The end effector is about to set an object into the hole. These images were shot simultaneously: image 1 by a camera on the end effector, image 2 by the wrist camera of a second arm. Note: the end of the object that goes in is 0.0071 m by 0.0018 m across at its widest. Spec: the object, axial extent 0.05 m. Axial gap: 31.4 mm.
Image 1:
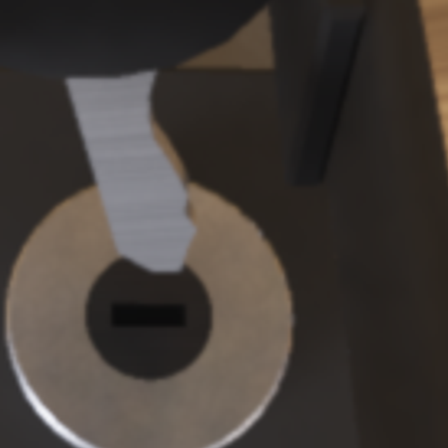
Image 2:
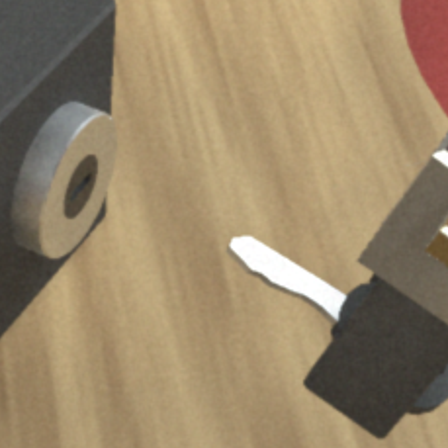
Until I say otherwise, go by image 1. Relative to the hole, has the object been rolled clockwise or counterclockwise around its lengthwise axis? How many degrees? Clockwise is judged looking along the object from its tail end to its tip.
0 deg

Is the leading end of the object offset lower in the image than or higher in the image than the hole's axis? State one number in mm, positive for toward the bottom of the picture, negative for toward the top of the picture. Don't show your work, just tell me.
0

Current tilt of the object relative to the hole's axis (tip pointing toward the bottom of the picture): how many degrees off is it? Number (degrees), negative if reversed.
26

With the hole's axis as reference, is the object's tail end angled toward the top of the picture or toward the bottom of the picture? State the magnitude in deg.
Up, 26 deg

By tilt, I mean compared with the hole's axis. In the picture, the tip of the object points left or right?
right

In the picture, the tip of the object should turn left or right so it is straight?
left
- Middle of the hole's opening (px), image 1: (148, 315)
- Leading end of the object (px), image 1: (167, 261)
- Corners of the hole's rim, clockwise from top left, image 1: (111, 302), (186, 303), (186, 327), (111, 326)
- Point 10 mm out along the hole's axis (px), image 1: (153, 300)
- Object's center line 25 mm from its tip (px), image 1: (112, 50)
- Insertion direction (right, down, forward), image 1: [0.02, 0.32, 0.95]
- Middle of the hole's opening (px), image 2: (80, 186)
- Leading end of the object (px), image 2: (229, 245)
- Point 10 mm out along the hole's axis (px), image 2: (127, 204)
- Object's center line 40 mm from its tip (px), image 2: (409, 355)
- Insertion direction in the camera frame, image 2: [-0.88, -0.35, 0.31]
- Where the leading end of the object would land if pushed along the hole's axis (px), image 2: (80, 186)
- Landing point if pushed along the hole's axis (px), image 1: (148, 315)

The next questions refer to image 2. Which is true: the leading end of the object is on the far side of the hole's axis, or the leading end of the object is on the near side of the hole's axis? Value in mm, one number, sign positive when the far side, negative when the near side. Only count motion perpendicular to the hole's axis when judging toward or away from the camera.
0
